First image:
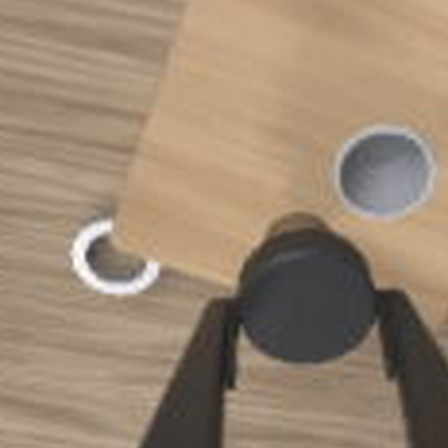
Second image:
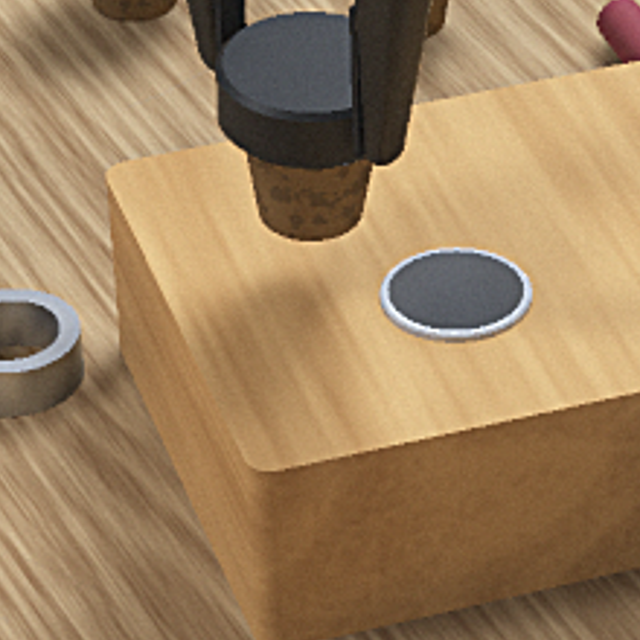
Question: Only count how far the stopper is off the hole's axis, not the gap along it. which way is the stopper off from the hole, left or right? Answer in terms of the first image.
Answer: left

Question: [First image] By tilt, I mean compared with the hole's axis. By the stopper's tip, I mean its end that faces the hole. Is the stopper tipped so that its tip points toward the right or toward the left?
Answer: Its tip points toward the left.

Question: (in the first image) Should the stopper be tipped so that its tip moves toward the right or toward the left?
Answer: Its tip should move toward the right.

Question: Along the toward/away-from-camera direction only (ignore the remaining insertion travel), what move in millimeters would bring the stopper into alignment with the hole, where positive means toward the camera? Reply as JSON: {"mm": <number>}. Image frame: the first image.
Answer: {"mm": 9}

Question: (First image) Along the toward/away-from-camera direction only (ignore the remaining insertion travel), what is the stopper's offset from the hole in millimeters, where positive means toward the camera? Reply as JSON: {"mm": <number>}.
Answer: {"mm": -9}
